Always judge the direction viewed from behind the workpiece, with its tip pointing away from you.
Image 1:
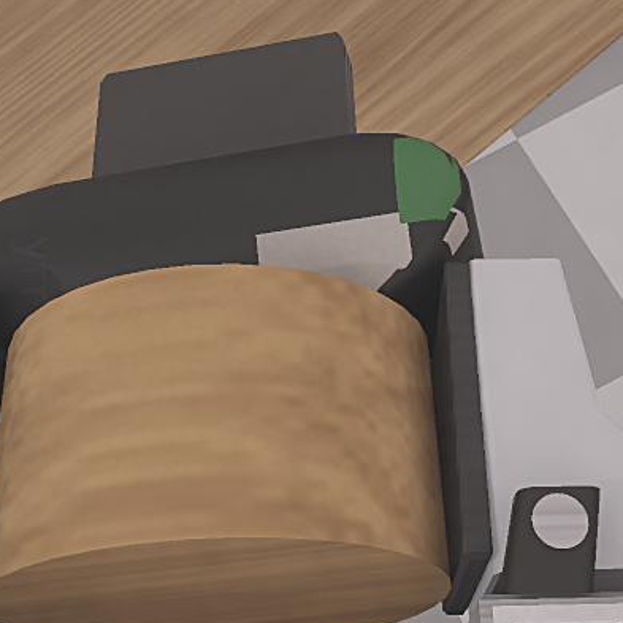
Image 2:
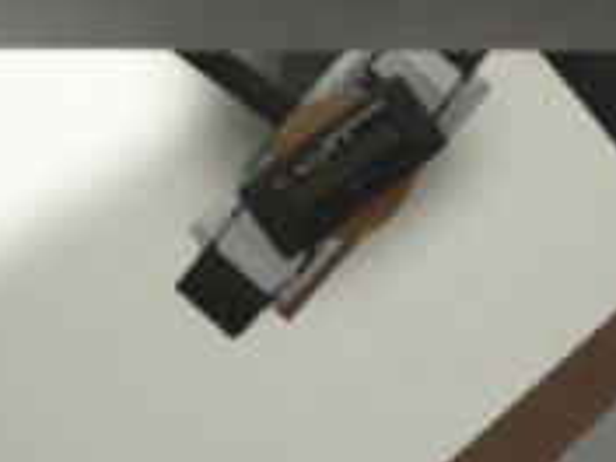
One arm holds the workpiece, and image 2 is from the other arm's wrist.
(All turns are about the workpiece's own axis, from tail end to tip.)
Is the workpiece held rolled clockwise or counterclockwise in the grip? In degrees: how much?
12° counterclockwise
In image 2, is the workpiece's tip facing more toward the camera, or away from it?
toward
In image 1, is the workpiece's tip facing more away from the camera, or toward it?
away
